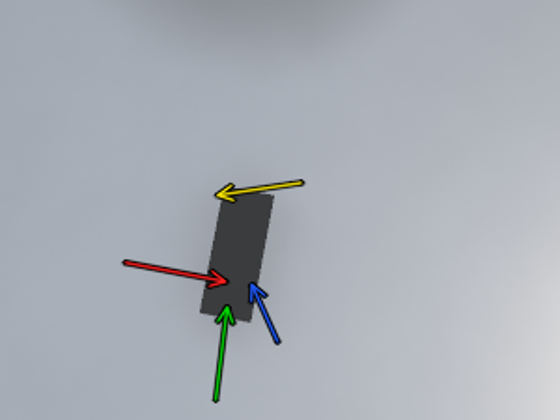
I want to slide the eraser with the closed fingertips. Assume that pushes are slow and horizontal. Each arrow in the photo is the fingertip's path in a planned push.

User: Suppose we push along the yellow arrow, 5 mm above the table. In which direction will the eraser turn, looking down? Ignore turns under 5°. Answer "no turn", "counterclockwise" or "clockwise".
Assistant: counterclockwise
